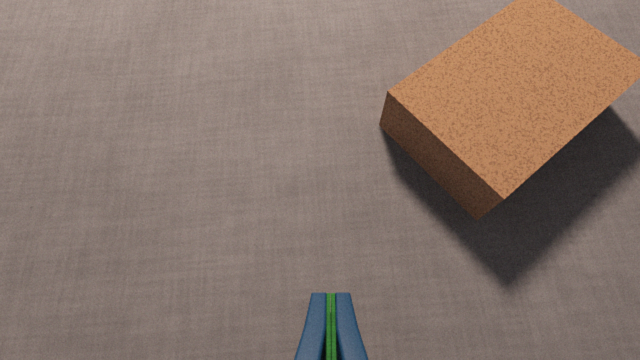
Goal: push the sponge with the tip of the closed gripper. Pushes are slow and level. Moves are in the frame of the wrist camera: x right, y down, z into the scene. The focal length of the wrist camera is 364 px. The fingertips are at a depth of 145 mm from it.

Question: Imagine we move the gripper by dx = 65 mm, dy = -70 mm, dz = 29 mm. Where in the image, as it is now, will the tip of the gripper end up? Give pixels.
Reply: (465, 140)

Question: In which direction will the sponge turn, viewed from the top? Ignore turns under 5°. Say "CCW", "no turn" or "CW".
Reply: no turn

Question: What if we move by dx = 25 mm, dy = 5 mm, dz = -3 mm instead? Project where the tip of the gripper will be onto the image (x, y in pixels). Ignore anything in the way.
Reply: (393, 322)
